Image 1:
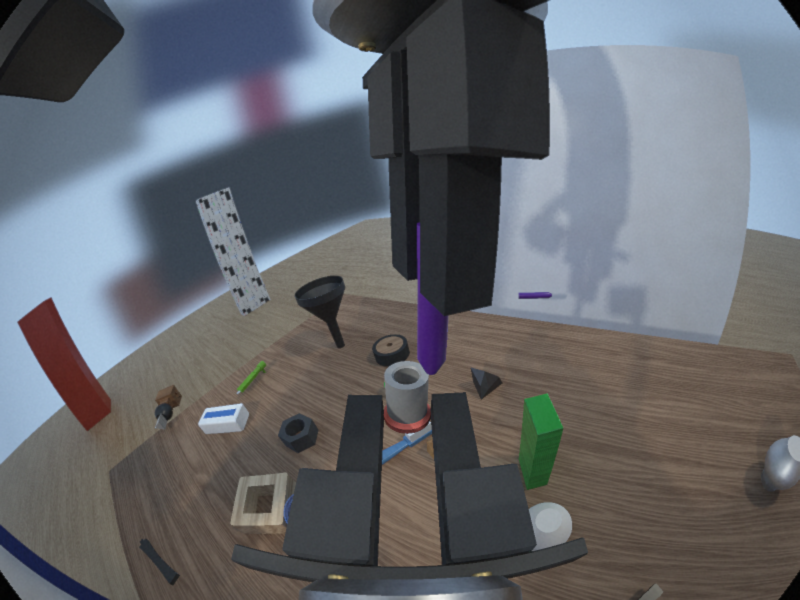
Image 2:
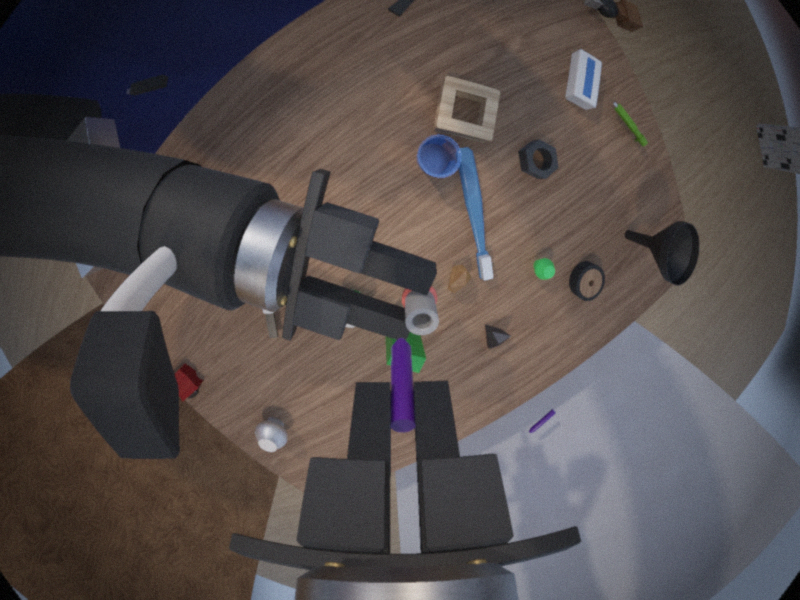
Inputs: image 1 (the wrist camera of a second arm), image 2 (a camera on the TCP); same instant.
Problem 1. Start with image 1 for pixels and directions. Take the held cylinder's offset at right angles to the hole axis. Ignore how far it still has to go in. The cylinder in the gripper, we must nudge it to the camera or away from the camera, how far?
Away from the camera, 7.7 mm.
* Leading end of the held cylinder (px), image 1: (431, 371)
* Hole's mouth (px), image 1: (406, 374)
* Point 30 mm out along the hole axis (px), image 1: (404, 299)
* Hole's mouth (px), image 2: (422, 322)
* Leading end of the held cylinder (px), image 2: (401, 341)
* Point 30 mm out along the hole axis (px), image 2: (427, 366)
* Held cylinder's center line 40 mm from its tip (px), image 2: (402, 410)
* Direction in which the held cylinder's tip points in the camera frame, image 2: [-0.01, -0.55, 0.84]
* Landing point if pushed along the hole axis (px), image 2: (400, 330)
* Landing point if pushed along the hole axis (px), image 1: (430, 389)
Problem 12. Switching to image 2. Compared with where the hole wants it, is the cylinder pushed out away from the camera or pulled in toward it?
Pushed out
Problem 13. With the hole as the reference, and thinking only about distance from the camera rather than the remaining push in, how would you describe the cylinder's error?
Further from the camera than the target
